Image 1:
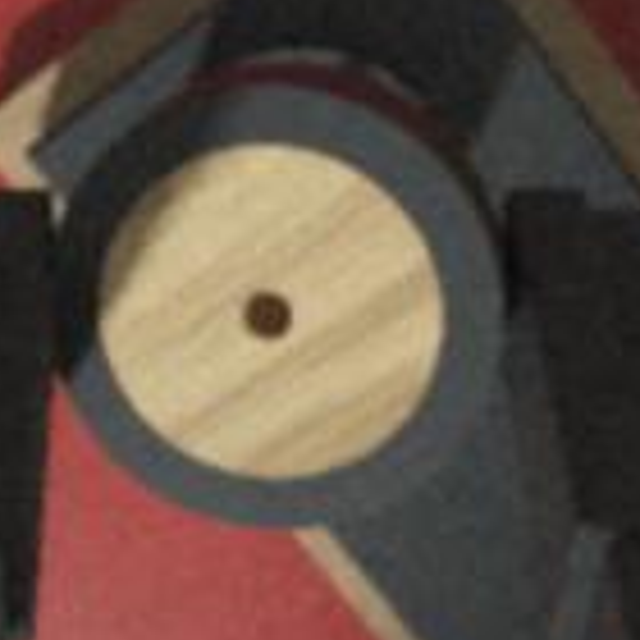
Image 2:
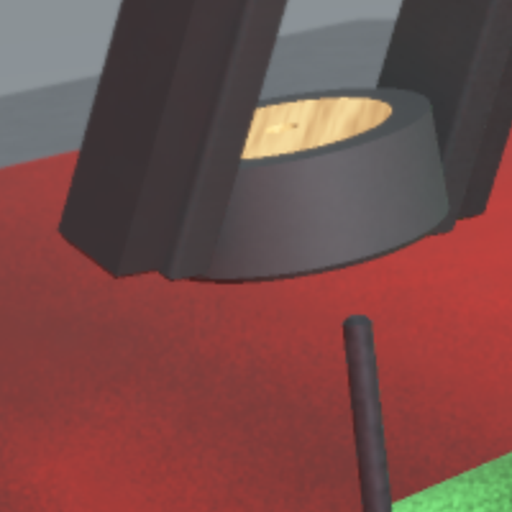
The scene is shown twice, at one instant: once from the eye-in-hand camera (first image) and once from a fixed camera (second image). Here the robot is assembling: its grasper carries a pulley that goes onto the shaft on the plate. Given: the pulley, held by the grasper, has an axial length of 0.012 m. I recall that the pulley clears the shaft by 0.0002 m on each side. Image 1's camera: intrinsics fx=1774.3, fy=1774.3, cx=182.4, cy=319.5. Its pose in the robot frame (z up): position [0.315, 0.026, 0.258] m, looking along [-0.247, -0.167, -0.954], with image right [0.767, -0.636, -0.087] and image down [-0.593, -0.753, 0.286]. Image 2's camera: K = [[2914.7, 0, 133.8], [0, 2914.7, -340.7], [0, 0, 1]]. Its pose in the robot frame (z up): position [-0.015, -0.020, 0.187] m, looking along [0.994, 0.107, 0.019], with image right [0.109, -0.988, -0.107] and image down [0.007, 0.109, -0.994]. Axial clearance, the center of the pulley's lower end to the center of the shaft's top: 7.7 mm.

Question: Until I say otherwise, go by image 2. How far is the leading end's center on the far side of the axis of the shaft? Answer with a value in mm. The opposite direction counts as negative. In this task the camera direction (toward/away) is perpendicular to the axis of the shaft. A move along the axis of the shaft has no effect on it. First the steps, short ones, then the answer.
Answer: Image 2: leading end at [301, 238], shaft at [356, 316]
Image 1: leading end at [290, 271], shaft at [288, 330]
Let g be the gap along the axis, d the offset away from image 2's camera, and s the offset to the right in image 2
s ≈ -4.8 mm
In image 2 it looks 8.5 mm out along the axis: 0.98 g + 0.21 d = 8.5
In image 1 it looks -4.3 mm out along the axis: 0.29 g - 0.71 d + 0.64 s = -4.3
Solving: g = 7.6 mm, d = 4.8 mm
Answer: 4.8
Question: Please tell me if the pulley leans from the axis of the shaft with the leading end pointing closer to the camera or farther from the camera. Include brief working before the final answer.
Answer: Leading end at [301, 238]
10 mm back along its center line: [284, 145]
If it were straight, that would be at [290, 142]
The difference has a component of 1.1 px closer to the camera
At about 1.45 px/mm, that's 1.1 / 1.45 = 0.8 mm
Its back end leans asin(0.8 / 10) = 5° that way, so its leading end points farther from the camera
Answer: Farther
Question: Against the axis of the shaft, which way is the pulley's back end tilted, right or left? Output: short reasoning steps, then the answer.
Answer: Leading end at [301, 238]
10 mm back along its center line: [284, 145]
If it were straight, that would be at [290, 142]
The difference has a component of 6.7 px left
At about 9.56 px/mm, that's 6.7 / 9.56 = 0.7 mm
Its back end leans asin(0.7 / 10) = 4° that way, so its leading end points right
Answer: Left
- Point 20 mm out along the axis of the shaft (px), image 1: [279, 414]
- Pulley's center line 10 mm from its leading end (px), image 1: [271, 308]
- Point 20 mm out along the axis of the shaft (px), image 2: [335, 122]
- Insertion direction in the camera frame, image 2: [0.11, 0.99, -0.02]
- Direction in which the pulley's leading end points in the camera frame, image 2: [0.18, 0.98, 0.05]
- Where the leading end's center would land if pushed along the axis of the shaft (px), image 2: [309, 311]
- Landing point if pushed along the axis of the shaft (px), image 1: [293, 246]
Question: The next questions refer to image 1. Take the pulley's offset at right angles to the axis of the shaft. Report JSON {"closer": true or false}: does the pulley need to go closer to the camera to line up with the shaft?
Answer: {"closer": false}
